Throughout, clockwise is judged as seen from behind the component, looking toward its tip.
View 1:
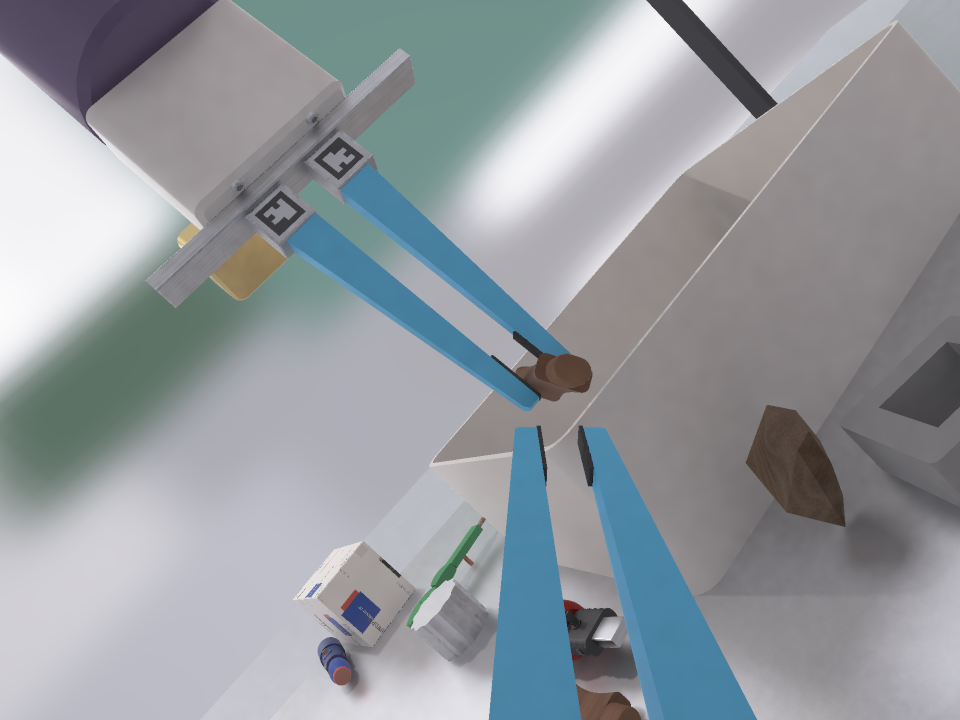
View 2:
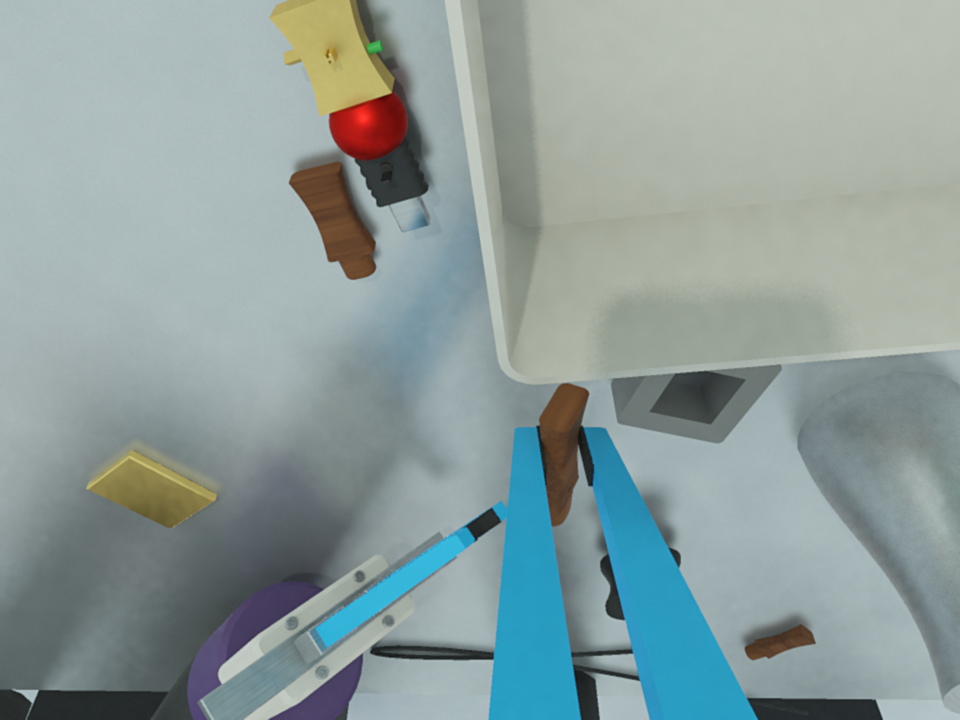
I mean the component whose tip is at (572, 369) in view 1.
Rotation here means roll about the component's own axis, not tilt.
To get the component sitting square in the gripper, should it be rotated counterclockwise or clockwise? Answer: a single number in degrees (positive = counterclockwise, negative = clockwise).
25.7
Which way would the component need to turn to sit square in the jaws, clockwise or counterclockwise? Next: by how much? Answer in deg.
Counterclockwise, 25.7°
